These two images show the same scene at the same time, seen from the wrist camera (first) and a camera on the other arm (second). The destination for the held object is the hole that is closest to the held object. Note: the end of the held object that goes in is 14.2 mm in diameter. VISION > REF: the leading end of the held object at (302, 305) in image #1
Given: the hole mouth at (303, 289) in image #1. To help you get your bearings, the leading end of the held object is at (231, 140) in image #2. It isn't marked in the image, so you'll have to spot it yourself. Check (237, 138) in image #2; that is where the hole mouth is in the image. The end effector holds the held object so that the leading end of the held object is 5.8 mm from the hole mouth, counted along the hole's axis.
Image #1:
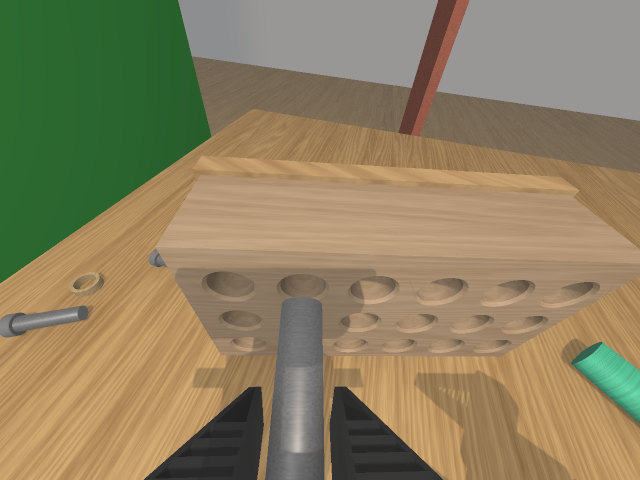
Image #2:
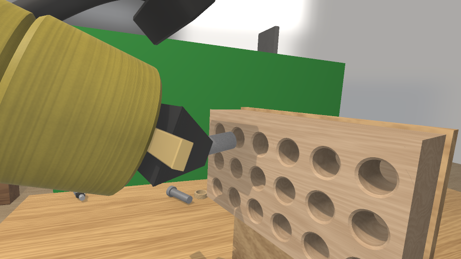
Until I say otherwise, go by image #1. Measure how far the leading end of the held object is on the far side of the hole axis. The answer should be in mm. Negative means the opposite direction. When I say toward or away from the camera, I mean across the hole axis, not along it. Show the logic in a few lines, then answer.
Image #1: tip at (302, 305), hole at (303, 289)
Image #2: tip at (231, 140), hole at (237, 138)
Let g be the gap along the axis, d the offset away from image #1's camera, and s the offset to the right in image #1
s ≈ -0.2 mm
In image #1 it looks 5.5 mm out along the axis: 0.84 g + 0.54 d = 5.5
In image #2 it looks 1.0 mm across the axis (down is positive): 0.97 d + 0.23 s = 1.0
Solving: g = 5.9 mm, d = 1.1 mm
Answer: 1.1
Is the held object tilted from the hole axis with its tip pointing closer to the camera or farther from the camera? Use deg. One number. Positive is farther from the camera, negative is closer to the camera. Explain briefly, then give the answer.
Tip at (302, 305)
30 mm back along its center line: (297, 410)
If it were straight, that would be at (298, 408)
The difference has a component of 2.6 px farther from the camera
At about 0.74 px/mm, that's 2.6 / 0.74 = 3.5 mm
Its rear end leans asin(3.5 / 30) = 7° that way, so its tip points closer to the camera
Answer: -7
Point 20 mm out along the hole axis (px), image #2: (216, 140)
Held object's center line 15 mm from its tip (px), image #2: (215, 143)
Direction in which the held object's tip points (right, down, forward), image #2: [0.80, -0.16, 0.58]
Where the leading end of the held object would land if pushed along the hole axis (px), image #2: (236, 139)
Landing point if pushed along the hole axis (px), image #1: (302, 291)
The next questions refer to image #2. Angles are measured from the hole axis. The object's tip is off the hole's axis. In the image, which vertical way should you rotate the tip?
Down
